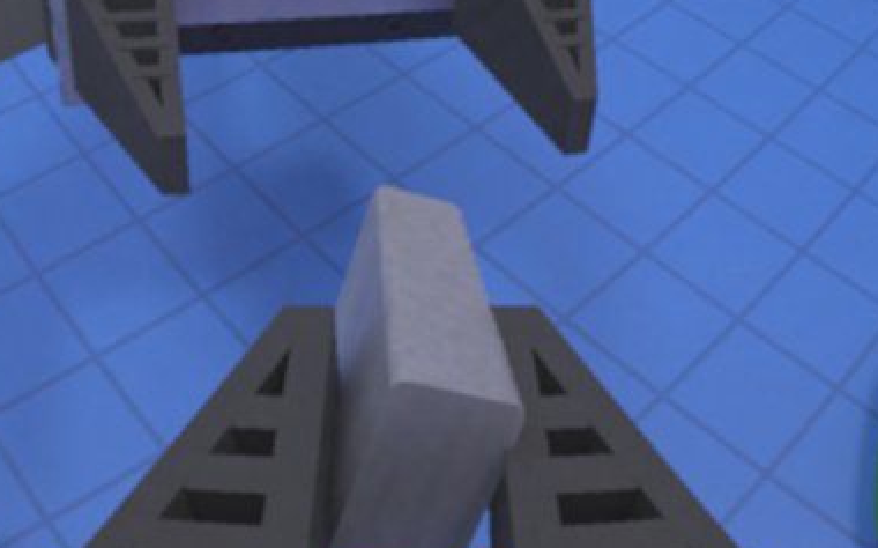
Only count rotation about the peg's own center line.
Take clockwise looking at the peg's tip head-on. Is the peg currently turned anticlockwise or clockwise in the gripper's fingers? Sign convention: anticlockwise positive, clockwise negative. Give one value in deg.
18

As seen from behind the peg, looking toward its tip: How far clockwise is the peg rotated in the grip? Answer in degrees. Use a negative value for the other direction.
18

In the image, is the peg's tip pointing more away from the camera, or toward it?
Away
